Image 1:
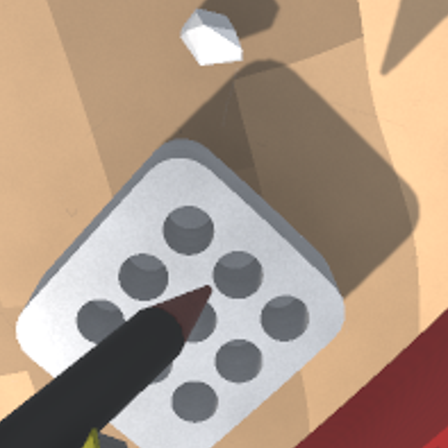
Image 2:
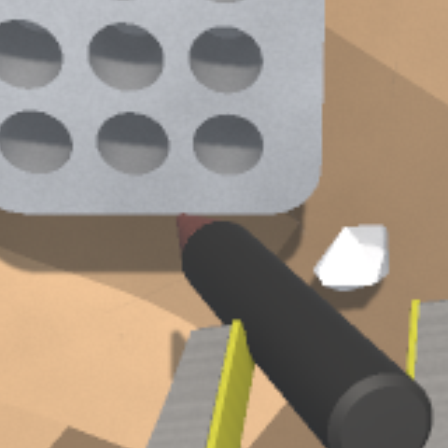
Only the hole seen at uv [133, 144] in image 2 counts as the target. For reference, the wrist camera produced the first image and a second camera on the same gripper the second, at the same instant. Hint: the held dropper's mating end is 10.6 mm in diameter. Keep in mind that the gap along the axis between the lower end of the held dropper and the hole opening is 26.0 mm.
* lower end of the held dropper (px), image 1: (208, 289)
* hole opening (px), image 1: (238, 275)
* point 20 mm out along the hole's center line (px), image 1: (241, 305)
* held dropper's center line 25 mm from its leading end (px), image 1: (154, 337)
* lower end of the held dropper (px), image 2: (182, 219)
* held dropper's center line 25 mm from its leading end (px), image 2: (222, 260)
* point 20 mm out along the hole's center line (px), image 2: (124, 203)
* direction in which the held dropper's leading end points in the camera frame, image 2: [-0.44, -0.31, 0.84]
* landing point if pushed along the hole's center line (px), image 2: (188, 141)
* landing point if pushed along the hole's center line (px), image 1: (207, 251)
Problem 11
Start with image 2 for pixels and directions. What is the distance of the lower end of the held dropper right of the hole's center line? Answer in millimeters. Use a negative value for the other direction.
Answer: 9.1
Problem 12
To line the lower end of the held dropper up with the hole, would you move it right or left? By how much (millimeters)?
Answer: 9.1 mm left
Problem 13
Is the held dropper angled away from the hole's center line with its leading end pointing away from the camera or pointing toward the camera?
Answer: away
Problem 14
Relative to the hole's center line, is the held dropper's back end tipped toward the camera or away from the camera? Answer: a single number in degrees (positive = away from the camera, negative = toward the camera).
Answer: -19.9
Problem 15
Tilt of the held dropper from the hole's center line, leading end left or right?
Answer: left
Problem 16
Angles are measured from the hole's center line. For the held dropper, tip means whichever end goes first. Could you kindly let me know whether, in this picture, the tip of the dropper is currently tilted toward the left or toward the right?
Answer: The tip is tilted toward the left.
